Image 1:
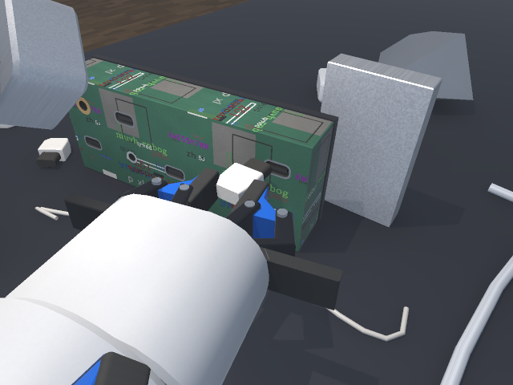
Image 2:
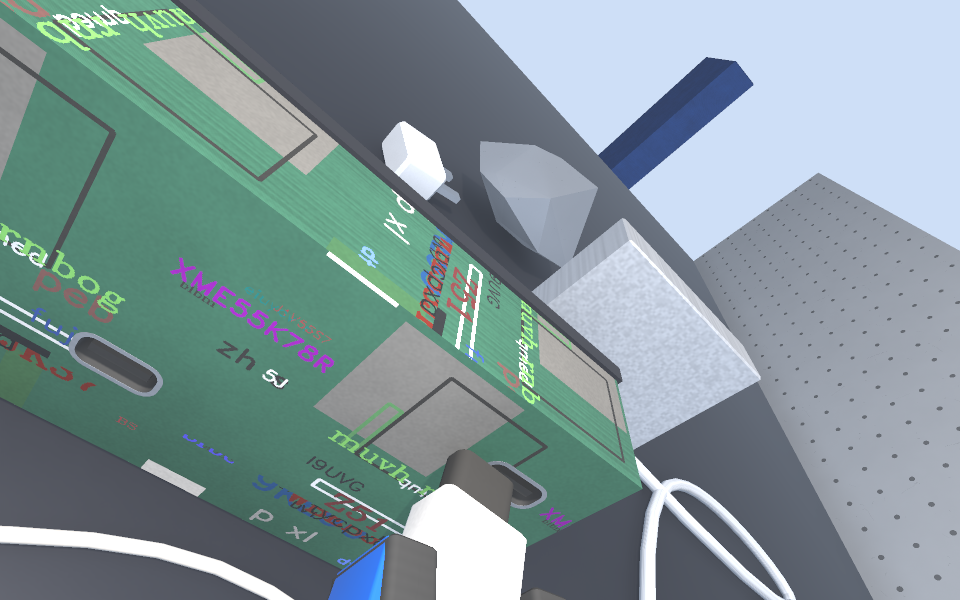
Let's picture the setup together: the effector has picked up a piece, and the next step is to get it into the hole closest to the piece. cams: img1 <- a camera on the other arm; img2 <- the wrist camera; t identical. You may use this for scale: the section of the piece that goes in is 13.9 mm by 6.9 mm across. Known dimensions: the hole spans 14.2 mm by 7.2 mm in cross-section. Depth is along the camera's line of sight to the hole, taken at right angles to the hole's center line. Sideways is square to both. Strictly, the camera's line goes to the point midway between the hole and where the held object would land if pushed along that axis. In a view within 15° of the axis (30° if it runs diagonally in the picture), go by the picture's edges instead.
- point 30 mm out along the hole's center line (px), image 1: (249, 200)
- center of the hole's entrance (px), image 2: (510, 485)
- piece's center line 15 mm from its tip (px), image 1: (244, 180)
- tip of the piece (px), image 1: (261, 165)
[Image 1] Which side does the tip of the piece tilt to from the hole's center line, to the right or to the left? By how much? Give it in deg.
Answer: 4 degrees right
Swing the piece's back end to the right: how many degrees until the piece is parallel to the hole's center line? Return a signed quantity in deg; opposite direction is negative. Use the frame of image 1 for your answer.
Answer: 4
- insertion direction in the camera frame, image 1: [0.47, -0.54, 0.69]
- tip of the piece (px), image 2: (480, 472)
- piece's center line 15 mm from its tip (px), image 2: (464, 544)
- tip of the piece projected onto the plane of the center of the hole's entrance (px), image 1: (262, 163)
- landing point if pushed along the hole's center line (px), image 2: (481, 464)
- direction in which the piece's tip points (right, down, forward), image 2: [0.18, -0.51, 0.84]
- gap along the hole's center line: 2.0 mm
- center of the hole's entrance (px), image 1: (276, 169)
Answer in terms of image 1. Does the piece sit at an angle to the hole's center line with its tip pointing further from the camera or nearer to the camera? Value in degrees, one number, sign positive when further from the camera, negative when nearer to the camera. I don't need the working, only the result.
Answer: -6
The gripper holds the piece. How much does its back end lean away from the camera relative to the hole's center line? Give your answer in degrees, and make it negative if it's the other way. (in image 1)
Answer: 6
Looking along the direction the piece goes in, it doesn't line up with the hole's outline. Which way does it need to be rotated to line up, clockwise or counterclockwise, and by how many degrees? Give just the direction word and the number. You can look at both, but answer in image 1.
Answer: clockwise 2
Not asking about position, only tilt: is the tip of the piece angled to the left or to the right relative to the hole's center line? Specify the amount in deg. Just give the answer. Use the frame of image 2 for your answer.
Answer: 7 degrees right
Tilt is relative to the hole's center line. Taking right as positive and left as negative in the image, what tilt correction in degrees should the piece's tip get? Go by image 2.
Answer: -7°
